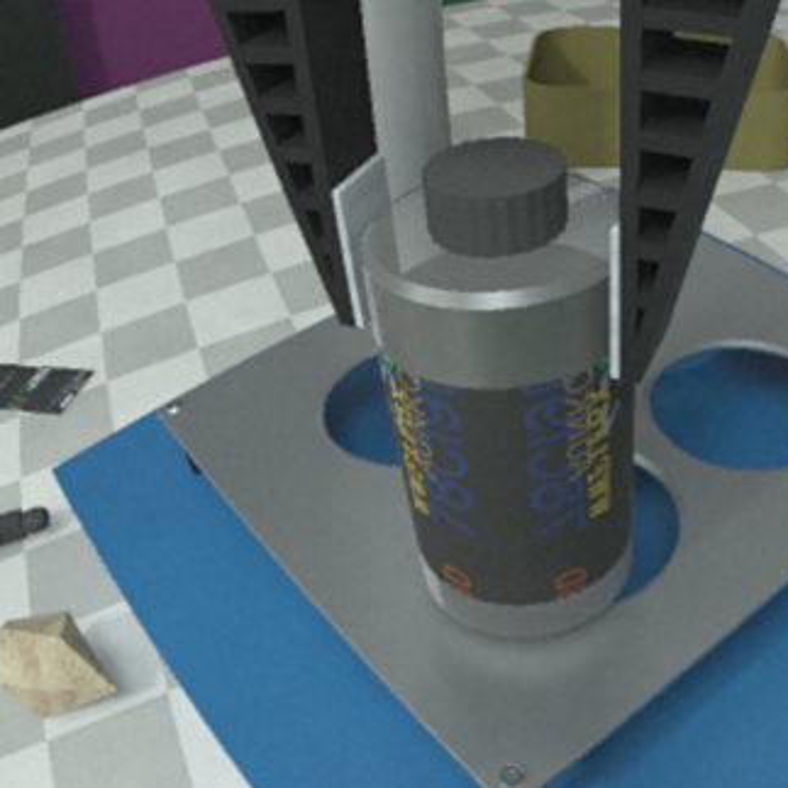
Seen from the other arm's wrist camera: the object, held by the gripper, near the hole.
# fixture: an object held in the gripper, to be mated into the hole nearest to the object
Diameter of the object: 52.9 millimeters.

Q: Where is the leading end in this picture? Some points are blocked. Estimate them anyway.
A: (527, 558)
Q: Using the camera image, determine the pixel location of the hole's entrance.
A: (569, 519)
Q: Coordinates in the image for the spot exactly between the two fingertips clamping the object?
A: (498, 327)
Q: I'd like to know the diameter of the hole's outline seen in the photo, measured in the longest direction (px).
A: 221
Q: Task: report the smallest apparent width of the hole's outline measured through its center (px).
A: 162
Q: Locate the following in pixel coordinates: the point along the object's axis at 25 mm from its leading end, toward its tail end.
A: (520, 488)
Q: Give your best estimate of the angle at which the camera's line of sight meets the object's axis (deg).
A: 41
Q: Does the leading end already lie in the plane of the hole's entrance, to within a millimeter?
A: Yes
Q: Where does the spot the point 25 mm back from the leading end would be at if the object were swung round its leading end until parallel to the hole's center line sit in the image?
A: (520, 488)
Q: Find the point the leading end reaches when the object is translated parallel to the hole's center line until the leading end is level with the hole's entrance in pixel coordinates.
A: (527, 559)
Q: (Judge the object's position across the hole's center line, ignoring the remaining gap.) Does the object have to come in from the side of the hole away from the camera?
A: No
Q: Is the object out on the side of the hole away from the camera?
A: No
